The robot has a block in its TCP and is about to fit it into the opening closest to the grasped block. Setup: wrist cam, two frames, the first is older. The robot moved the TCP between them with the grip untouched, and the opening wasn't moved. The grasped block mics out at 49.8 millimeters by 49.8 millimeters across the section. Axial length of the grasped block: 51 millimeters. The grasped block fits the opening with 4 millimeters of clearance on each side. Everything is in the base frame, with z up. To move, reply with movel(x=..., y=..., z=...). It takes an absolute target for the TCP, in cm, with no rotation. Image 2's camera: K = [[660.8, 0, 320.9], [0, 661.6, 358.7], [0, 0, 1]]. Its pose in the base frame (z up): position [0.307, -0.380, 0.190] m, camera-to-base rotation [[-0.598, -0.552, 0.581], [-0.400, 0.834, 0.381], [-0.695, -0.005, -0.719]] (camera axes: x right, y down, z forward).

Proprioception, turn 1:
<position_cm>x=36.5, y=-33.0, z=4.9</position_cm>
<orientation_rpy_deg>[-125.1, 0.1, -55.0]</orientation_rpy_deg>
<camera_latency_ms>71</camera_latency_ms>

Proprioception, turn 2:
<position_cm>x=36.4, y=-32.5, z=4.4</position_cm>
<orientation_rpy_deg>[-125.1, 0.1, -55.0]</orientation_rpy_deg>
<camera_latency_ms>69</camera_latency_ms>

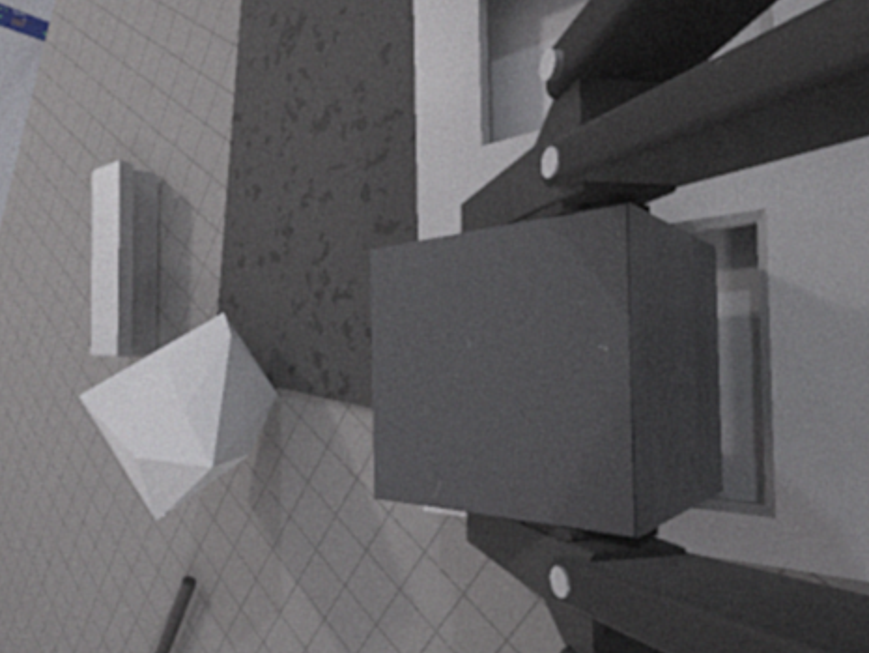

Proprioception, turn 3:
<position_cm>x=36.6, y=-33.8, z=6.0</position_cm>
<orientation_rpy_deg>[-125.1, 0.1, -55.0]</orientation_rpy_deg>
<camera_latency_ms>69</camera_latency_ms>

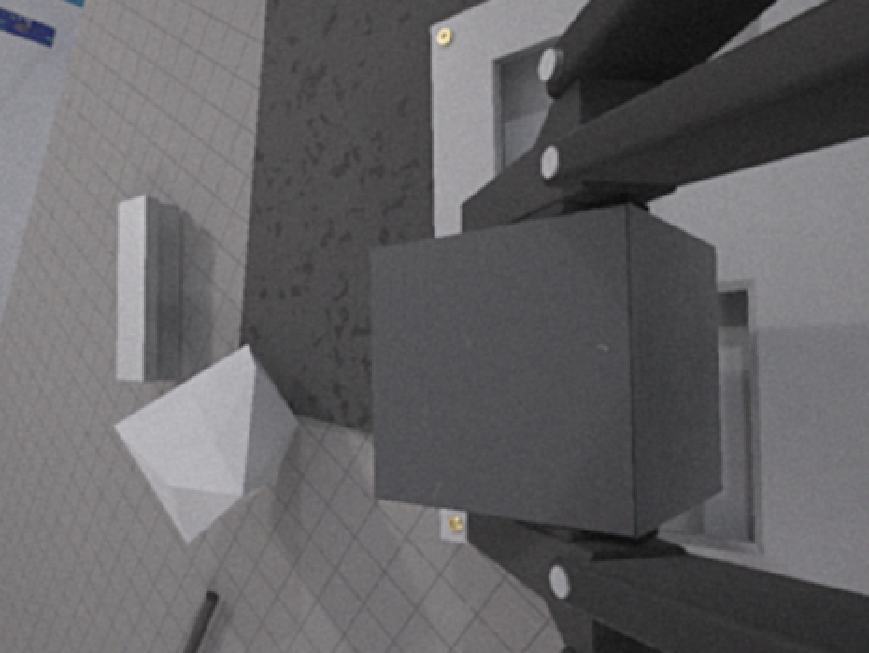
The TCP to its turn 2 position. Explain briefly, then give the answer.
Now at x=36.6, y=-33.8, z=6.0
Move by x=-0.2, y=1.3, z=-1.6
x: 36.6 - 0.2 = 36.4
y: -33.8 + 1.3 = -32.5
z: 6.0 - 1.6 = 4.4
Answer: movel(x=36.4, y=-32.5, z=4.4)

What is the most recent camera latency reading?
69 ms
